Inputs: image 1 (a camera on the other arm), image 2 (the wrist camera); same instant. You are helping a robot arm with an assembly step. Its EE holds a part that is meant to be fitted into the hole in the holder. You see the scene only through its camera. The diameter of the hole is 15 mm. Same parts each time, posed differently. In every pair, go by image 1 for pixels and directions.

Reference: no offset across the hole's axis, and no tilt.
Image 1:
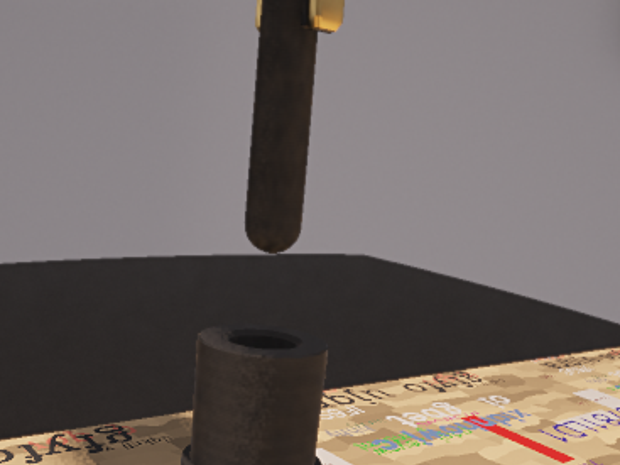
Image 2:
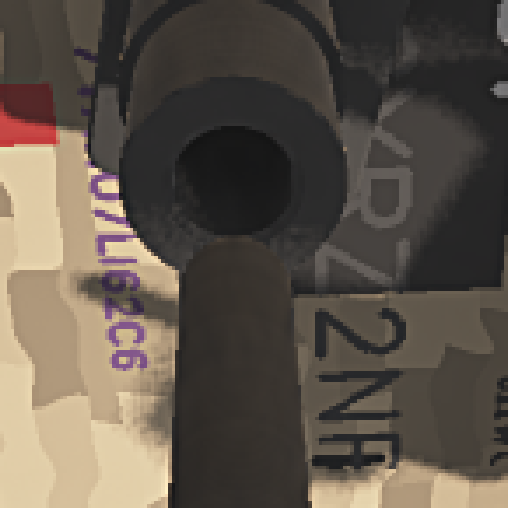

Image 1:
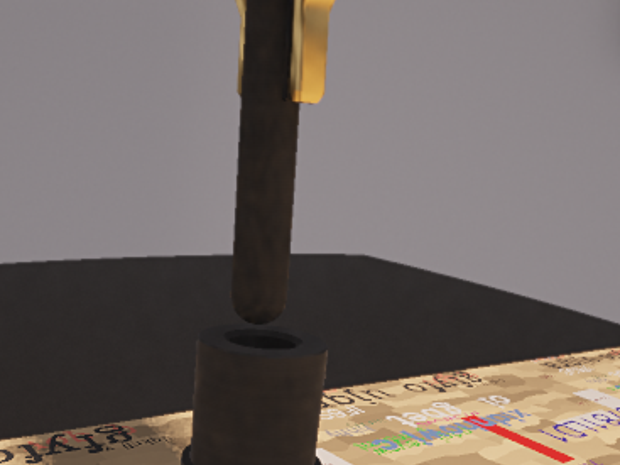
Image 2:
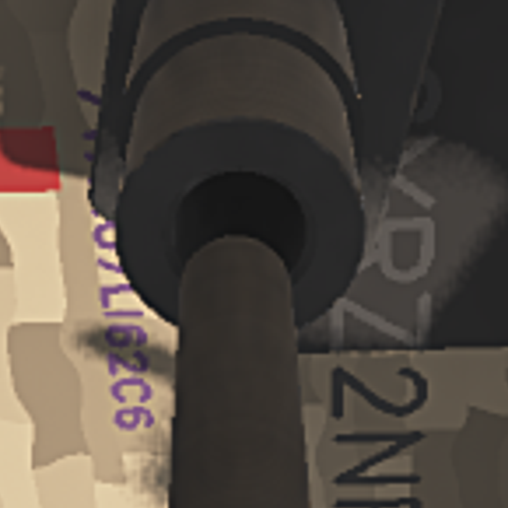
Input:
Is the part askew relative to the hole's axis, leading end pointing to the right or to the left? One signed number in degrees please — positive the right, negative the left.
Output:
1
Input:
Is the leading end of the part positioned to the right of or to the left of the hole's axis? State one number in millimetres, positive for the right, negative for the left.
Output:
-1.5

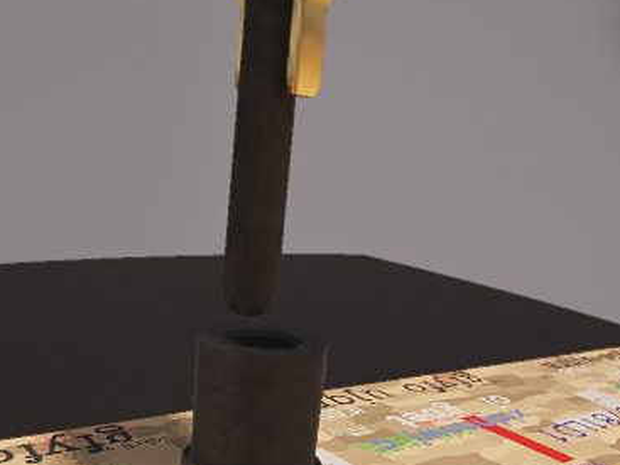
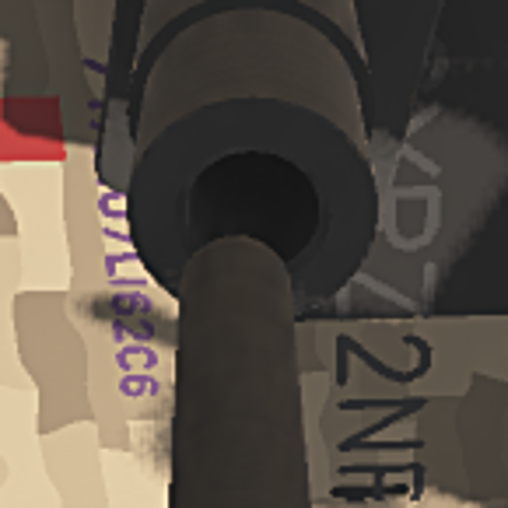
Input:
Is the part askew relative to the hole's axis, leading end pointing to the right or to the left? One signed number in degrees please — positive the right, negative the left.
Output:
0
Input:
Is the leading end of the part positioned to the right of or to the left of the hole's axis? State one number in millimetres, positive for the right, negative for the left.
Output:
-3.7

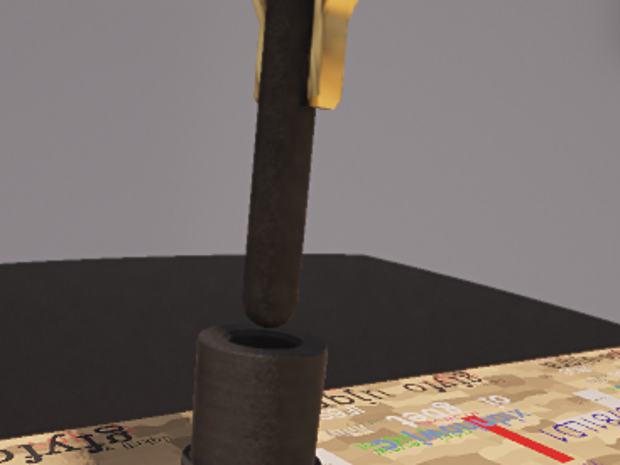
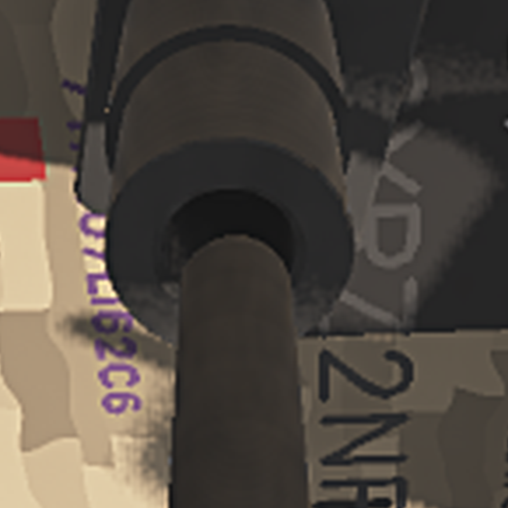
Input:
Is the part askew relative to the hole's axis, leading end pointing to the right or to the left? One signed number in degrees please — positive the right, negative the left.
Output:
0
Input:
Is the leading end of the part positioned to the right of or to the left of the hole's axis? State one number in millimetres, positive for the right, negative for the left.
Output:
0.6
